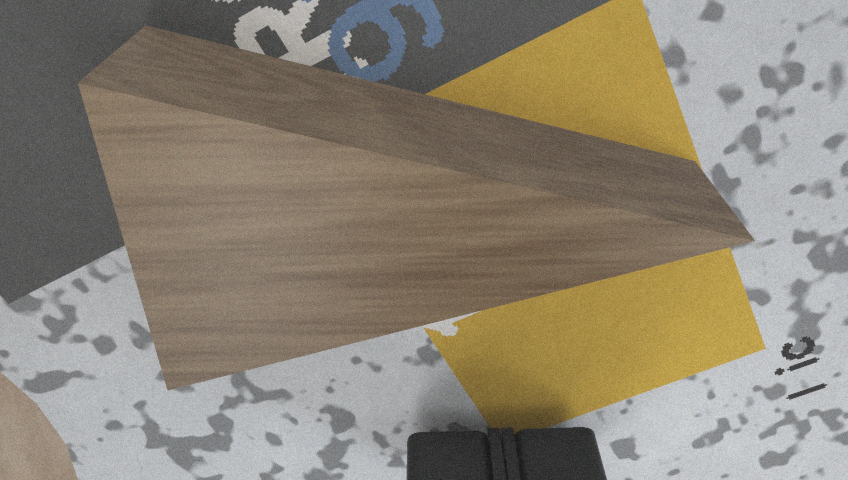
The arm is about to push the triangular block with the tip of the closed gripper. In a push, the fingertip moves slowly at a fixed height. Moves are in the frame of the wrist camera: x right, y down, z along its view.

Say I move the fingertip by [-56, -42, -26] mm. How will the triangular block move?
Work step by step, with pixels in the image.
The push goes from [499, 455] to [69, 181].
In the image, it goes mostly left.
The center of mass is at [344, 207]. Projected to the push's height, it's at [348, 186].
The push's line passes below the center of mass.
Pushing left, below the center of mass, turns it clockwise.
Answer: It slides, and turns clockwise by about 40° (seen from above).

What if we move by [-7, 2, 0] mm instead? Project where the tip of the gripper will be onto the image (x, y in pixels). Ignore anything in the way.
[454, 465]
